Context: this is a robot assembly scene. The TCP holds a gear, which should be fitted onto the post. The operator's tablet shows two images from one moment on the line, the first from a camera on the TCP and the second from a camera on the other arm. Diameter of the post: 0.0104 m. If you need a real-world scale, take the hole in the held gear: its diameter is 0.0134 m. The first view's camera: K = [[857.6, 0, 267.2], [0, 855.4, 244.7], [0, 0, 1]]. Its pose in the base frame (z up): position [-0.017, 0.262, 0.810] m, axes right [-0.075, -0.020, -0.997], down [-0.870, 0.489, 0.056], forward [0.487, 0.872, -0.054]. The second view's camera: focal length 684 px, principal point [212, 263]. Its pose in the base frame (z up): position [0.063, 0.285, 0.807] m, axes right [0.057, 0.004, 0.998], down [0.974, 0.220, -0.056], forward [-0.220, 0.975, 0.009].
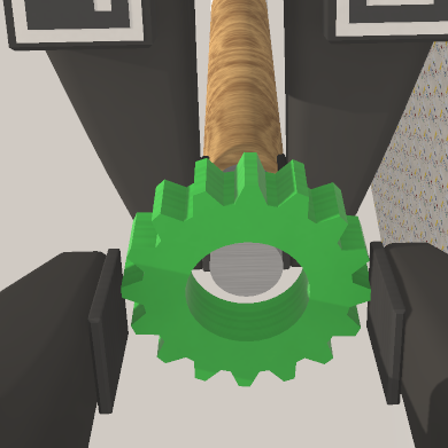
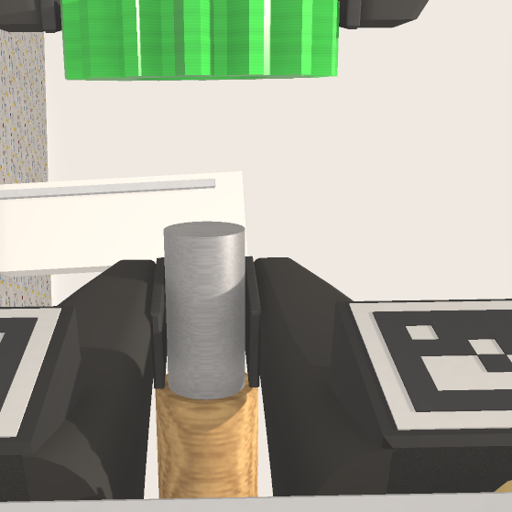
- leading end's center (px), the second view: [201, 78]
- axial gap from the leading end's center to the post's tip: 18.3 mm
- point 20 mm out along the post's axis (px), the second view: [201, 65]

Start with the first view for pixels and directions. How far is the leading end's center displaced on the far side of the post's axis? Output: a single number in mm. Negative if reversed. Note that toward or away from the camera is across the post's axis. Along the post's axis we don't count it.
-14.4

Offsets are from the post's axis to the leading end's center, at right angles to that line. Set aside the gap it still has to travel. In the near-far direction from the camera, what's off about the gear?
It's too near the camera.
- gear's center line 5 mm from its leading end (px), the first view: [247, 282]
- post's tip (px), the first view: [246, 267]
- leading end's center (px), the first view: [246, 257]
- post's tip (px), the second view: [204, 228]
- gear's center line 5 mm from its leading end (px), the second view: [200, 25]
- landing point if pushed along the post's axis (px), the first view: [244, 178]
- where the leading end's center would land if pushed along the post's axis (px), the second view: [204, 254]

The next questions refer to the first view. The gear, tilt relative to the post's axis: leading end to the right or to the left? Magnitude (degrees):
0.0 degrees
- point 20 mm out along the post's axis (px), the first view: [249, 361]

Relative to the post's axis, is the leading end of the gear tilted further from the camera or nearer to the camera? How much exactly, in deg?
0.0 degrees
